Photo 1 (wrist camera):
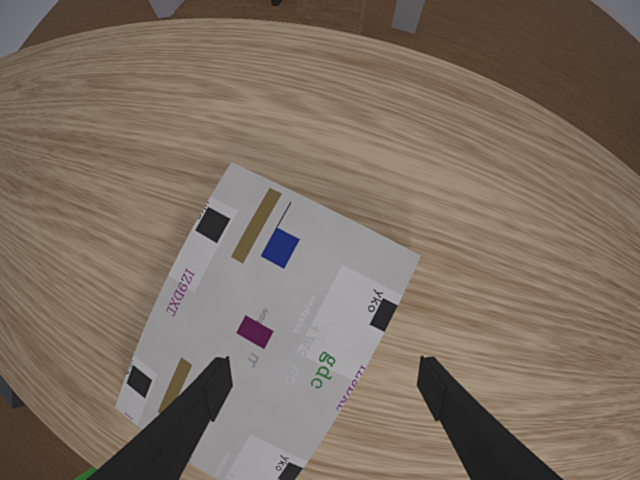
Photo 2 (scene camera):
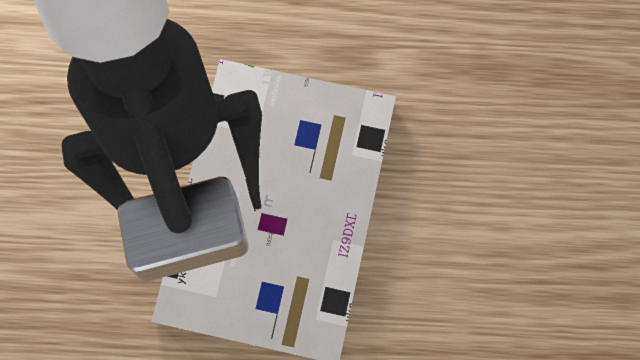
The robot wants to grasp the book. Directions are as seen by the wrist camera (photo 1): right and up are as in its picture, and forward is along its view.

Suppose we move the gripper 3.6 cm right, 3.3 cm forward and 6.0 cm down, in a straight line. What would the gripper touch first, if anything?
Nothing

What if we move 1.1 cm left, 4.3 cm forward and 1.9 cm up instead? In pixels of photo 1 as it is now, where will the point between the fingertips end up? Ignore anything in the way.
[301, 301]
